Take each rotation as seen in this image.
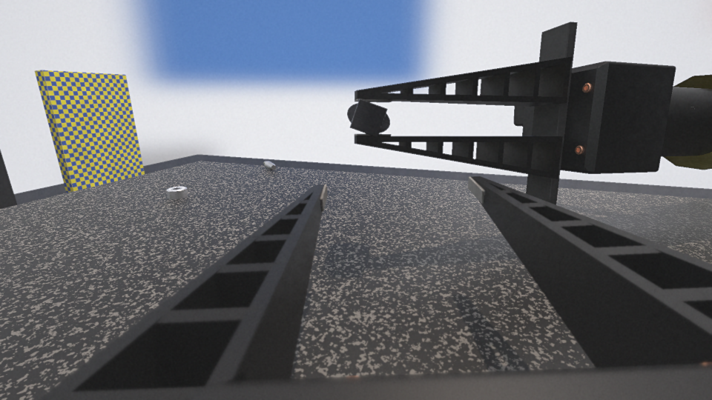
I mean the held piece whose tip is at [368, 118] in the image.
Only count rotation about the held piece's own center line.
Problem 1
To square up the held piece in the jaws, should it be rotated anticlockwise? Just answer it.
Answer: Yes
